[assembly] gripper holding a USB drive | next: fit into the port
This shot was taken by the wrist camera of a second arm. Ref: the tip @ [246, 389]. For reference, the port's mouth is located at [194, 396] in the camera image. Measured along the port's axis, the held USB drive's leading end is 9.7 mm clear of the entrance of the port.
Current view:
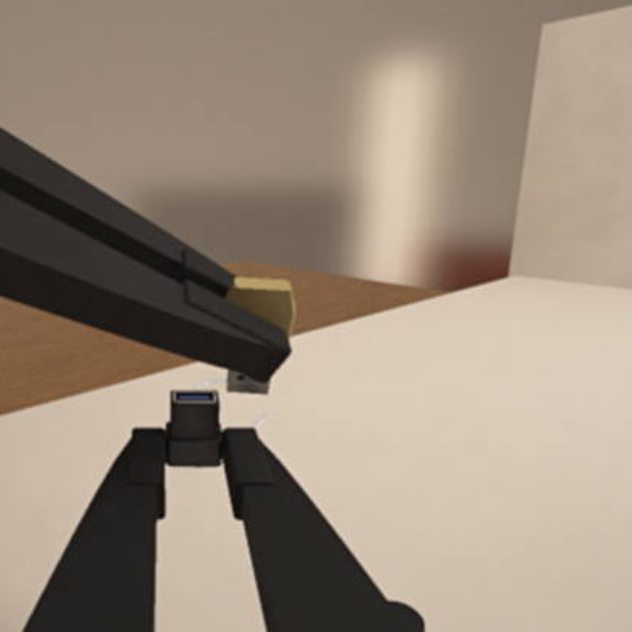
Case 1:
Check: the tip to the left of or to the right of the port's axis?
Right
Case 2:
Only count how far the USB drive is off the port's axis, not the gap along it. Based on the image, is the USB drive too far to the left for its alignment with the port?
No
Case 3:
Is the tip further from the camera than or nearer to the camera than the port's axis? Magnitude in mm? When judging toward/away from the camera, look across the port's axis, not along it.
8.4 mm nearer
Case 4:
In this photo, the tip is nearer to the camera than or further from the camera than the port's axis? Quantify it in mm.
8.4 mm nearer
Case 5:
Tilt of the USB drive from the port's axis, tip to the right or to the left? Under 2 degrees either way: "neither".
Left
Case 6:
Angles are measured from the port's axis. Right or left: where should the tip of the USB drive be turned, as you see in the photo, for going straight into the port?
right
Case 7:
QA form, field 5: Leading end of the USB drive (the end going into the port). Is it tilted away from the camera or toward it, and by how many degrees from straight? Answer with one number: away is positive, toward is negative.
6°
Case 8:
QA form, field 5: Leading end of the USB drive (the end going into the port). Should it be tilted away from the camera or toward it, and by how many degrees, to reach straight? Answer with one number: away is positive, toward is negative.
-6°
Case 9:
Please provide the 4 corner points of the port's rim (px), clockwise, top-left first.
[175, 392], [213, 392], [214, 401], [175, 401]
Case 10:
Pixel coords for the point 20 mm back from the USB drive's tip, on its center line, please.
[255, 331]
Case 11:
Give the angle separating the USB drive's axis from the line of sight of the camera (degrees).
52
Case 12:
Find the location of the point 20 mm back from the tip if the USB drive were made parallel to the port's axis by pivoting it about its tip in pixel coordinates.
[251, 328]
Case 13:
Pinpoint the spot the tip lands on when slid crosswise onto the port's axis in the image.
[195, 370]
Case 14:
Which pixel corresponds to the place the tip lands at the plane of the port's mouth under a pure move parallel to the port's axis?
[244, 416]
